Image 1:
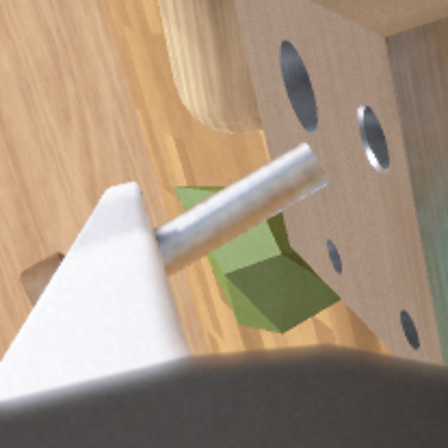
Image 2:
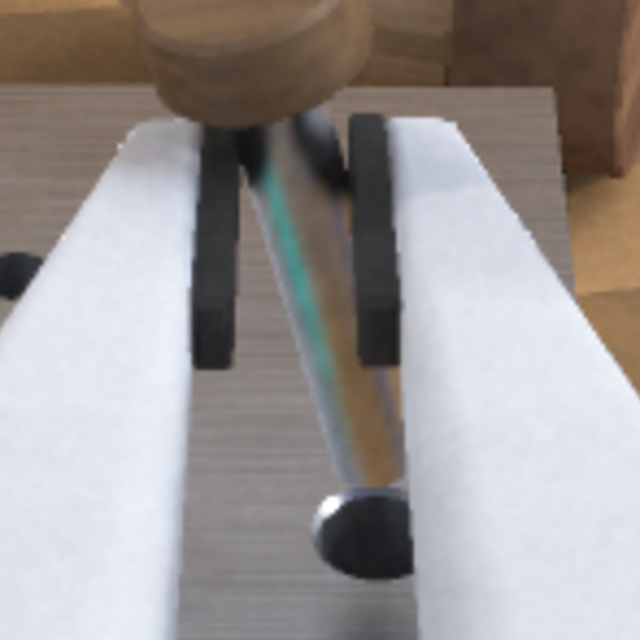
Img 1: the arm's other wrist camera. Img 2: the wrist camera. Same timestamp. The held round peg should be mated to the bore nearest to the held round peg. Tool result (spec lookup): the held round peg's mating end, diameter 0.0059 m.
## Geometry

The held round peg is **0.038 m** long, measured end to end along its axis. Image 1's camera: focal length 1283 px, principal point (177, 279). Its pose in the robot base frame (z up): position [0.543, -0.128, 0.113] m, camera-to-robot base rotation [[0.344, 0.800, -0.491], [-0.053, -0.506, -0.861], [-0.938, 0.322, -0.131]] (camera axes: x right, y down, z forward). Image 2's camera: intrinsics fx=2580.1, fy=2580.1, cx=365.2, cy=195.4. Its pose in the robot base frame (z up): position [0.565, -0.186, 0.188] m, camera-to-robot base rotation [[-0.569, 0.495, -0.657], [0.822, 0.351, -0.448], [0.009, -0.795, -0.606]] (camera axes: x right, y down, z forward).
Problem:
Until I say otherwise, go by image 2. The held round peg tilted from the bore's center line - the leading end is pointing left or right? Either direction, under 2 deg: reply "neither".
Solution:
right

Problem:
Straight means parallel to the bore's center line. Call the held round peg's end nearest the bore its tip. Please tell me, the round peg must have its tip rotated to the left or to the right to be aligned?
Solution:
To the left.

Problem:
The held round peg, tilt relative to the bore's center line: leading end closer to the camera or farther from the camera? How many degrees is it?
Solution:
1 deg farther

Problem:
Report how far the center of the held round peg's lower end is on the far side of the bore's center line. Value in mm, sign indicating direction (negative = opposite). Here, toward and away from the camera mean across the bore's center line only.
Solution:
-1

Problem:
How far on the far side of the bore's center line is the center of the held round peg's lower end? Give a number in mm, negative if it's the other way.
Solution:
-1
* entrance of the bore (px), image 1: (373, 139)
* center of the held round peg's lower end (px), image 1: (314, 163)
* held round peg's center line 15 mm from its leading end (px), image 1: (208, 225)
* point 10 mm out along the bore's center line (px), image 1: (297, 164)
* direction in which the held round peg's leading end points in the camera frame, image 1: [0.86, -0.51, 0.04]
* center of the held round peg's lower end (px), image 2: (377, 455)
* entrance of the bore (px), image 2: (377, 532)
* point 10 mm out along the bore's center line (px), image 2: (379, 422)
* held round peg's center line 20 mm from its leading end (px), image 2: (310, 220)
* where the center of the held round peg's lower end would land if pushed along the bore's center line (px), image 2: (376, 544)
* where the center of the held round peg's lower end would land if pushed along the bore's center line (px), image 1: (377, 142)

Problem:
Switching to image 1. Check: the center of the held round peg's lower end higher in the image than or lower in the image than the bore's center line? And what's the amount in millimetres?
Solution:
1 mm lower
